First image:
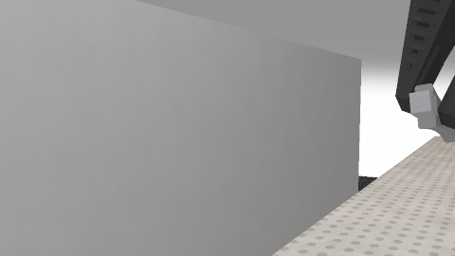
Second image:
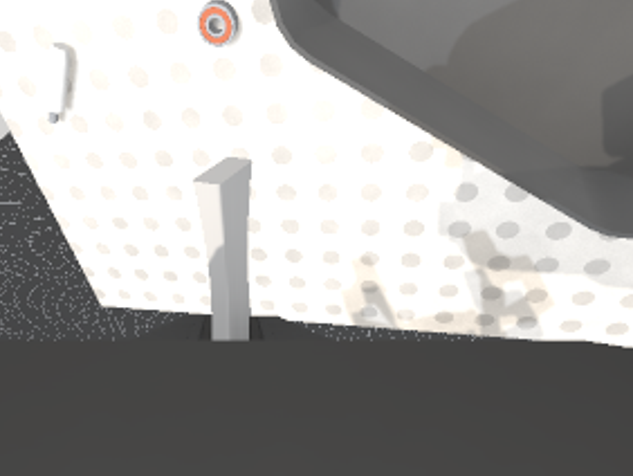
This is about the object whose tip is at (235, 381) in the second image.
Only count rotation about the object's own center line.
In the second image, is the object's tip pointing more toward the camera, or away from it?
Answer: away
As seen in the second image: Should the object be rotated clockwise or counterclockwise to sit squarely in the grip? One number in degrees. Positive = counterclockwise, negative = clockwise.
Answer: +27
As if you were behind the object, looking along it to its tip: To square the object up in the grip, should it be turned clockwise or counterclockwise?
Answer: counterclockwise
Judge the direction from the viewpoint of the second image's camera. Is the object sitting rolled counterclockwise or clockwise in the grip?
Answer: clockwise
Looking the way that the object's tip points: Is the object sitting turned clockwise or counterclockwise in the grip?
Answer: clockwise
